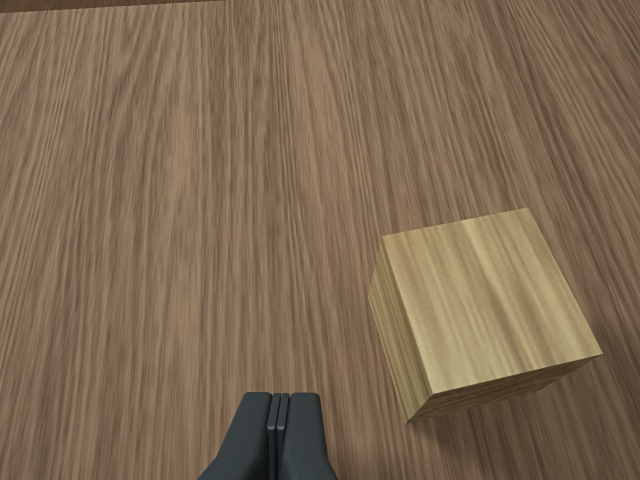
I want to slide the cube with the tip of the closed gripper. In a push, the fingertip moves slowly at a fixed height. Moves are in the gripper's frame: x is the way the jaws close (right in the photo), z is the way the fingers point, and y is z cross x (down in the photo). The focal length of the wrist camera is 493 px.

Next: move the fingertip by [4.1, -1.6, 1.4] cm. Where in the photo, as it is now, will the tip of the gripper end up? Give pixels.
[431, 343]

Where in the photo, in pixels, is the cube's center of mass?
[464, 320]

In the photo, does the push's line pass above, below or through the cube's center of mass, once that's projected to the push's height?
Through it

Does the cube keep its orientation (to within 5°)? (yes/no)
yes

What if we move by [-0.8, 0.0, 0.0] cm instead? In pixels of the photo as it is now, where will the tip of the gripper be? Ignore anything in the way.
[252, 421]

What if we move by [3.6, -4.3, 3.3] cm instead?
[406, 235]
